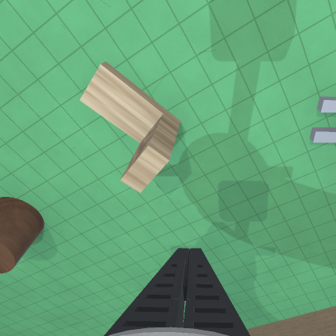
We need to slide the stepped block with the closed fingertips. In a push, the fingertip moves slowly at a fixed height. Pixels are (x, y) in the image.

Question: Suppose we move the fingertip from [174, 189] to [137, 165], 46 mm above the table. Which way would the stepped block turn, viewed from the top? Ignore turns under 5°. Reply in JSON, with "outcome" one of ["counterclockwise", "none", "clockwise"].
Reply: {"outcome": "clockwise"}
